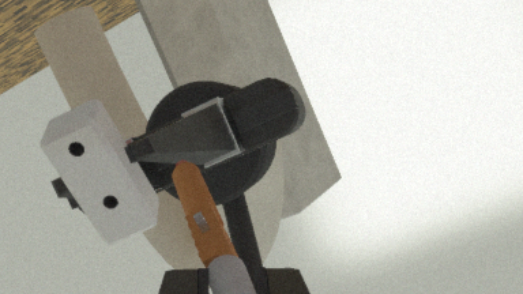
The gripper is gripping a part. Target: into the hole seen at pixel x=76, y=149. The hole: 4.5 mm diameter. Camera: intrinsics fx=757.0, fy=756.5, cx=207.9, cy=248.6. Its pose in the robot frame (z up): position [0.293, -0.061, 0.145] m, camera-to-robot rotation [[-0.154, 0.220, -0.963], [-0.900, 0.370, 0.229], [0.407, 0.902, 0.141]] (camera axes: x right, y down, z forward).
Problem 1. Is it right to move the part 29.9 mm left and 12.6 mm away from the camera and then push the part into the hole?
Not yet. Tilt the part's rear end 7 deg left and 9 deg away from the camera, pivoting on its tip. Then make that move, and guide it straight in.
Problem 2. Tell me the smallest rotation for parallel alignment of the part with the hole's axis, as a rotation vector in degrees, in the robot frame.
[-4, -2, 10]
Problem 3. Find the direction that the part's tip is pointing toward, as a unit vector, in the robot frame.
[-0.93, 0.19, -0.33]
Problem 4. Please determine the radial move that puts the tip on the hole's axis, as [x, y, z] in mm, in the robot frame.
[3.3, 31.2, -8.1]
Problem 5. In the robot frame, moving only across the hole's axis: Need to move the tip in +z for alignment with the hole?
No
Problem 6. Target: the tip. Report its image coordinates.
(182, 166)
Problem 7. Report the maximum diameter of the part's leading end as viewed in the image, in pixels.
15 px
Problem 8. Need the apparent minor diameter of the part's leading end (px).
14 px
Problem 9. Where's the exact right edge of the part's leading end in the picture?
(189, 167)
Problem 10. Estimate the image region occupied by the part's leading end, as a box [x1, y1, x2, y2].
[175, 159, 190, 173]
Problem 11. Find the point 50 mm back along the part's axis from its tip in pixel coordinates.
(215, 246)
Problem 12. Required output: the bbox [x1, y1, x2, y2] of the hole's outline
[68, 142, 84, 156]
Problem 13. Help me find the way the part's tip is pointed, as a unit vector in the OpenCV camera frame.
[-0.16, -0.43, 0.89]
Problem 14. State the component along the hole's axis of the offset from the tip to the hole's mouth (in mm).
23.2 mm
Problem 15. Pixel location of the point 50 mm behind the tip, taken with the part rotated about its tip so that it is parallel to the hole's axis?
(178, 273)
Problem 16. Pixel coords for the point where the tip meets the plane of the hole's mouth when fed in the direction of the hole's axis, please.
(184, 130)
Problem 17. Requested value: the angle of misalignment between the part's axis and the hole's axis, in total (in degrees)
11 deg
